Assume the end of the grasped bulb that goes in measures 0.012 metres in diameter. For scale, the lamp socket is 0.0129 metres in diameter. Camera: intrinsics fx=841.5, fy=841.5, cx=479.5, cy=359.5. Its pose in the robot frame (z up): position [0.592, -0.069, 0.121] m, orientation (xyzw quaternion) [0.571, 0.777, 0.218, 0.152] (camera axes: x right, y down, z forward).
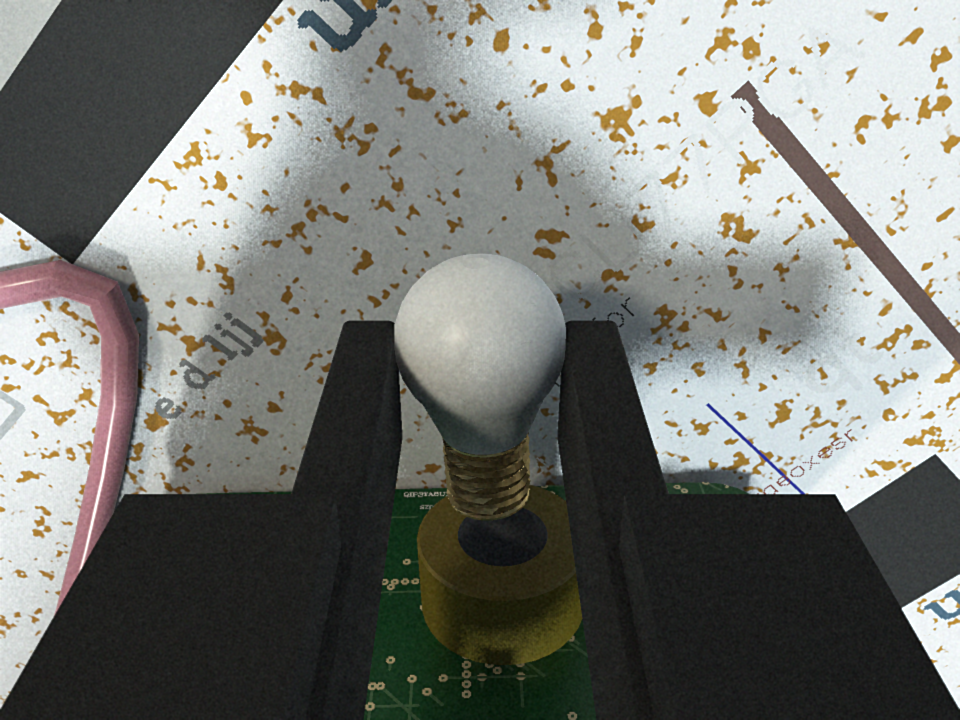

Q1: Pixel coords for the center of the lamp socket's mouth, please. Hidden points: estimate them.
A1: [502, 533]

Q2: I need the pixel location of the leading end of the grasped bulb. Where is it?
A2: [488, 493]

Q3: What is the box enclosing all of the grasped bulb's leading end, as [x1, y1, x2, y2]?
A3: [448, 467, 529, 522]

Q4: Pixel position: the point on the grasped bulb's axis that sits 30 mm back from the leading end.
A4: [478, 309]

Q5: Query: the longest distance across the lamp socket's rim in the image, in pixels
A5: 89 px

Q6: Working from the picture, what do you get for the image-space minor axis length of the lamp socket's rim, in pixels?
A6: 61 px

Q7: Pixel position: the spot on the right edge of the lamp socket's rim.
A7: [547, 533]

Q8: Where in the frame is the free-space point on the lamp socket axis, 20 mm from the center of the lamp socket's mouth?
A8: [501, 419]

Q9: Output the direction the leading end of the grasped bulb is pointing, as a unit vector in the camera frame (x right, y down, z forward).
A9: [0.05, 0.84, 0.54]

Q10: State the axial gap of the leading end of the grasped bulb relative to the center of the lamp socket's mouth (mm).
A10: 6 mm

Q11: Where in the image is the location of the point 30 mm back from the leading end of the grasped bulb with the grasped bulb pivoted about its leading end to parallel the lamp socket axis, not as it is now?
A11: [485, 305]

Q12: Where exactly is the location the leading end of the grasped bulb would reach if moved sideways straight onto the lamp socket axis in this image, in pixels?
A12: [502, 501]

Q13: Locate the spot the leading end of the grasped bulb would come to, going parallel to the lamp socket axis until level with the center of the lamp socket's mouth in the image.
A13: [489, 526]

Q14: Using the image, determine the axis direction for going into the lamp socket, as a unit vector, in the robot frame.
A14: [0.95, 0.32, 0.00]

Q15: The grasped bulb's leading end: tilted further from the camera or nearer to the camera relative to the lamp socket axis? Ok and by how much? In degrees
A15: Further, 2 degrees

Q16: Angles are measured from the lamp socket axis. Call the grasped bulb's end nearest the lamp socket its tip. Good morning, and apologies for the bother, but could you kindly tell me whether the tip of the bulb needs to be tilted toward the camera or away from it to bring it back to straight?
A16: Toward

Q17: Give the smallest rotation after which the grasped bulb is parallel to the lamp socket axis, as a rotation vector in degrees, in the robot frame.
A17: [1, -2, -2]

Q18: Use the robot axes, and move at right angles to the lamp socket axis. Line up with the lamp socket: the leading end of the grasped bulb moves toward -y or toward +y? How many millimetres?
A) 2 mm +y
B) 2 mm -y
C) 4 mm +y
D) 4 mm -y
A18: A

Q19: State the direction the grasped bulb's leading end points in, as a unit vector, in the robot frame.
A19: [0.94, 0.35, -0.03]

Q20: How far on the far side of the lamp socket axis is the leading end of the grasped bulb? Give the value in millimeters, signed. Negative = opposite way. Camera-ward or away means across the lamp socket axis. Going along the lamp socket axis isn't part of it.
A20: +2

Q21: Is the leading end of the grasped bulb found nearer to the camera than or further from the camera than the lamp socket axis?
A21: Further

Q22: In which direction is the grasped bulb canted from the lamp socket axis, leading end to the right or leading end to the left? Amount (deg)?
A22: Right, 2 degrees

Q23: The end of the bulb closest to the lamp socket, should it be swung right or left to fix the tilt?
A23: It should be swung left.

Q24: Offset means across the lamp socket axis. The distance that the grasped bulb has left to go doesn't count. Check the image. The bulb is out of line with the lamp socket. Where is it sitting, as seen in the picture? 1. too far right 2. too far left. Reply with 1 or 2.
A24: 2

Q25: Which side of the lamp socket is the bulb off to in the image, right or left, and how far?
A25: Left, 2 mm

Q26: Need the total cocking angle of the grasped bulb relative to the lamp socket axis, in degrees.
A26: 2 degrees
